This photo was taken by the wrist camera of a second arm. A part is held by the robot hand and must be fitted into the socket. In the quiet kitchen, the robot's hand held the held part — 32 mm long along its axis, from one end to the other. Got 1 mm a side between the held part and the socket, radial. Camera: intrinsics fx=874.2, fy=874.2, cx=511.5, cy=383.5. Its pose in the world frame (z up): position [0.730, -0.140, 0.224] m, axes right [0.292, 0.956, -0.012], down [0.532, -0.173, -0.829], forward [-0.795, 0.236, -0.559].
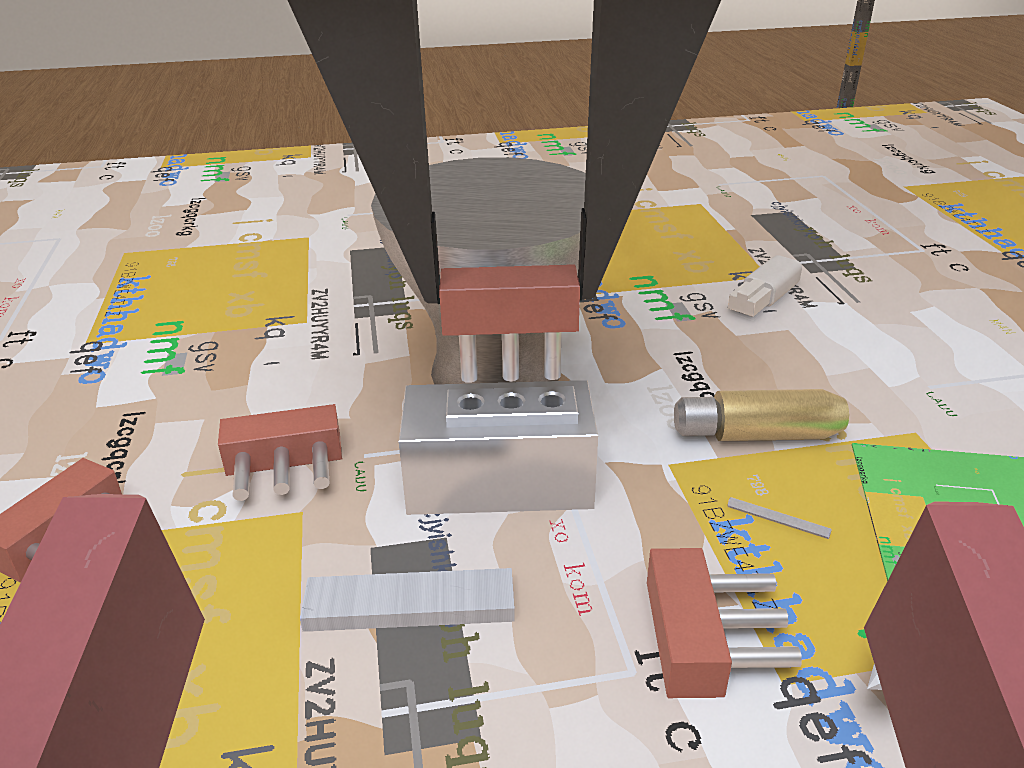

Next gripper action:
It's lined up and straight, so slide it straight in.
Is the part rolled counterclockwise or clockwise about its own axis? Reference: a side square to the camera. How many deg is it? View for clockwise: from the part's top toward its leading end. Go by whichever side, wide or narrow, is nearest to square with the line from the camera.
counterclockwise, 1°
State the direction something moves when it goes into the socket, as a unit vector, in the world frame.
[0.00, 0.00, -1.00]
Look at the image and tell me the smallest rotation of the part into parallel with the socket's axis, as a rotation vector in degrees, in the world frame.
[0, 0, 0]
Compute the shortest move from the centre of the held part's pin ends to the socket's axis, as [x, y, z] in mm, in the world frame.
[0.1, 0.0, 0.0]
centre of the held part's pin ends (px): (510, 376)
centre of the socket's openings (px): (511, 400)
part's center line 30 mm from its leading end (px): (509, 284)
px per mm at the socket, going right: 3.4
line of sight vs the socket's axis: 55°
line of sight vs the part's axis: 57°
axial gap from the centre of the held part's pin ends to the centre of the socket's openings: 8 mm
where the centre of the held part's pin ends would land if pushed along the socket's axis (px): (511, 400)
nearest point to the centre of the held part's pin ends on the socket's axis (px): (511, 376)
